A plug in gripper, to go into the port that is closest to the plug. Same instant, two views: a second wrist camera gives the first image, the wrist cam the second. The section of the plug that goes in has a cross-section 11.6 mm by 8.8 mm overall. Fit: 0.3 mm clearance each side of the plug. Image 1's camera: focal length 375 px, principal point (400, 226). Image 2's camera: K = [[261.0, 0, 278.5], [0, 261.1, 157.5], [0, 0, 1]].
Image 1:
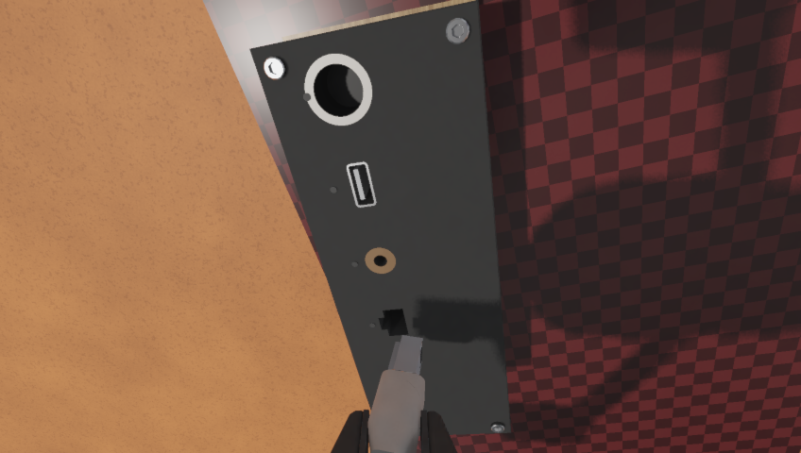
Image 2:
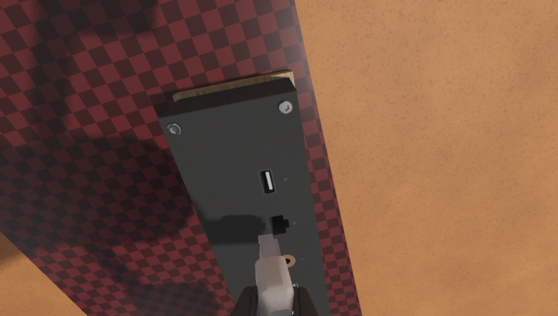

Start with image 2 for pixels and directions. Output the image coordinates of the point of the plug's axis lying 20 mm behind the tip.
(272, 279)
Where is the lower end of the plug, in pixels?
(265, 243)
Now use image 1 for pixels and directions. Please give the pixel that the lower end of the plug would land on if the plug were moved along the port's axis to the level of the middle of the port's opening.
(414, 323)
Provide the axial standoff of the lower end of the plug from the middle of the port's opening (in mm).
12
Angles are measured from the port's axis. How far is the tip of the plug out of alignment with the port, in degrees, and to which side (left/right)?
6.6 degrees, right
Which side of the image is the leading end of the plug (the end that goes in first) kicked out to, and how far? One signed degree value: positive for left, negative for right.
-6.6°
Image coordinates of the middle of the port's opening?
(395, 322)
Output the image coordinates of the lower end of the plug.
(412, 348)
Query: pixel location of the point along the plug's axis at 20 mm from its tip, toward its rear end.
(400, 402)
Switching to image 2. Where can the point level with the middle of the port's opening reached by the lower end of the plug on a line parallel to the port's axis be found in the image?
(265, 226)
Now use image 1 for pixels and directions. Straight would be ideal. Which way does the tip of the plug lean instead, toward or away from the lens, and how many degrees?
Toward the lens, 1.7°
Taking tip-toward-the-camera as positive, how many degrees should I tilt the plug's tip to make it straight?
-1.7 degrees
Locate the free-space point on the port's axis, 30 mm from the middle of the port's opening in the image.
(386, 395)
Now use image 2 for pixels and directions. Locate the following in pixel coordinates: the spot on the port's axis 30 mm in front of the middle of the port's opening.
(282, 274)
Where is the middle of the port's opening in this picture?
(277, 225)
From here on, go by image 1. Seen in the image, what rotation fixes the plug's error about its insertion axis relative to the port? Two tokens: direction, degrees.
anticlockwise 10.6
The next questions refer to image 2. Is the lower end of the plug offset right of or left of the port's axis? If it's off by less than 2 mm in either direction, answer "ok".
Left
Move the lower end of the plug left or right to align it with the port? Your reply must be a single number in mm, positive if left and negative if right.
-7
